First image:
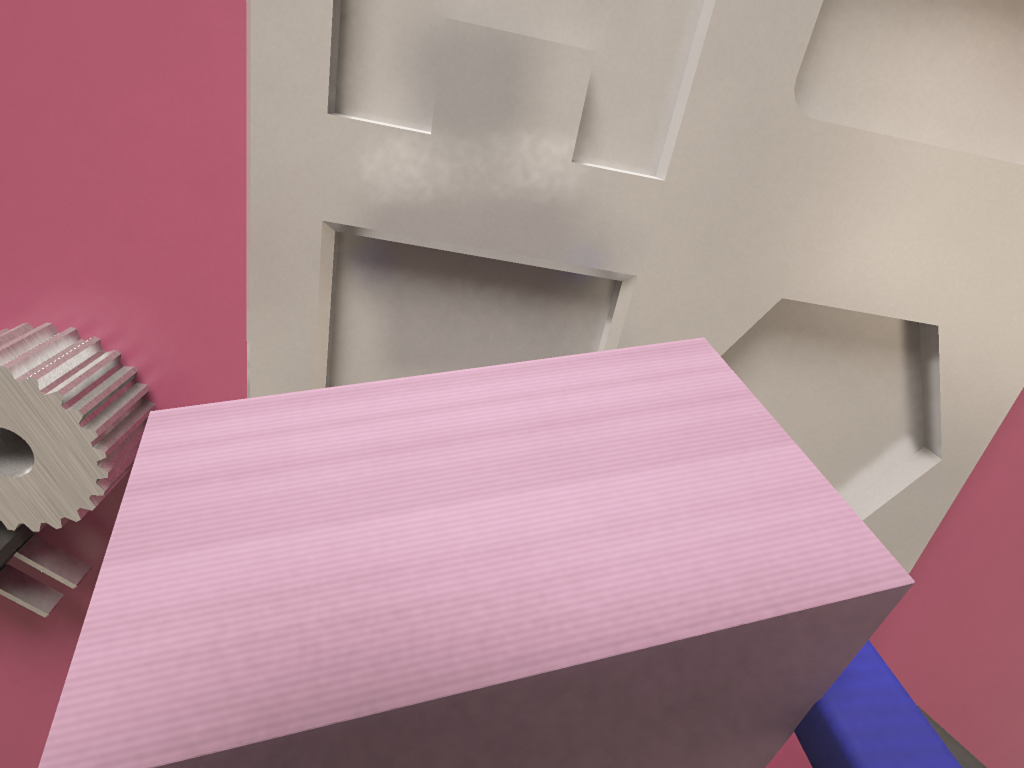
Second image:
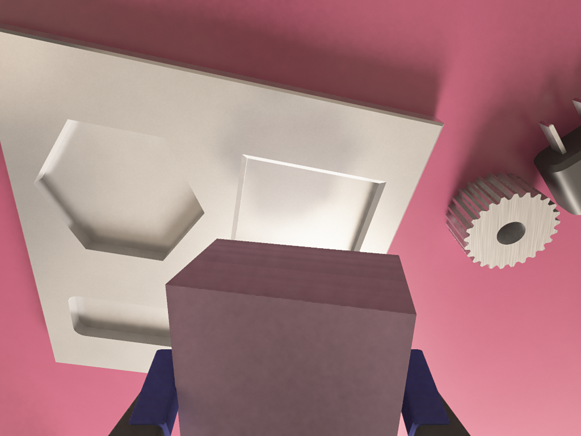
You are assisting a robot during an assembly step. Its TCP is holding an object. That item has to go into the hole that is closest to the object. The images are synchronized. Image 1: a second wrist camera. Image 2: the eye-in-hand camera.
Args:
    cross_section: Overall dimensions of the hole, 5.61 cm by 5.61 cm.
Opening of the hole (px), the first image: (461, 390)
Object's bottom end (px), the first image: (461, 539)
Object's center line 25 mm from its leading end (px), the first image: (507, 745)
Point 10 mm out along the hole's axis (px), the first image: (460, 413)
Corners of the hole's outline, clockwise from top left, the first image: (332, 233), (624, 284), (561, 513), (317, 484)
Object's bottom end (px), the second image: (300, 325)
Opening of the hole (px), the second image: (300, 229)
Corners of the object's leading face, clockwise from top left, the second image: (216, 238), (398, 255), (378, 406), (223, 380)
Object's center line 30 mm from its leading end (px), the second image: (281, 396)
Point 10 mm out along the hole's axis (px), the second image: (300, 242)
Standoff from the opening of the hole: 51.7 mm
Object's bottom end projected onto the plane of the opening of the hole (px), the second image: (297, 236)
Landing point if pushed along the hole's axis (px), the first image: (465, 374)

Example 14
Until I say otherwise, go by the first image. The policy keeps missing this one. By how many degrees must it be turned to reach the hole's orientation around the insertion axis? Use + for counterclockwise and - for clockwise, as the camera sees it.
-11°

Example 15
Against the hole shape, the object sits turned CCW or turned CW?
CCW

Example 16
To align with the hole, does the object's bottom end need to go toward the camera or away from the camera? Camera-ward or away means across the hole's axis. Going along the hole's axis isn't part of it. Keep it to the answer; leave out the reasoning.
Away

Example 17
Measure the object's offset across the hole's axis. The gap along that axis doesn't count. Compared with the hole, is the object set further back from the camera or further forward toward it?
Further forward

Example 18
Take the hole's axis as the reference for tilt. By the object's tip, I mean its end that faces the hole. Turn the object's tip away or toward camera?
away

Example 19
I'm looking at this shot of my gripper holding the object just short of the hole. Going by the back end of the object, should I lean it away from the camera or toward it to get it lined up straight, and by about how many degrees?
Toward the camera, 13°

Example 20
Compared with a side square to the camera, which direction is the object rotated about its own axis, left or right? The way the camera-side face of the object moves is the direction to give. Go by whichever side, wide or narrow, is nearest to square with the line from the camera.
Right

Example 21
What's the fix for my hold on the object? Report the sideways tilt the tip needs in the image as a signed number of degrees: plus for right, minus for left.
12°

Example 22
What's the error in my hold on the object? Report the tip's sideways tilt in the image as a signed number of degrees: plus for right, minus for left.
-12°

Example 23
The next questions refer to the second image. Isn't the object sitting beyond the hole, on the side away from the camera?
Yes

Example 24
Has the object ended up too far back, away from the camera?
Yes
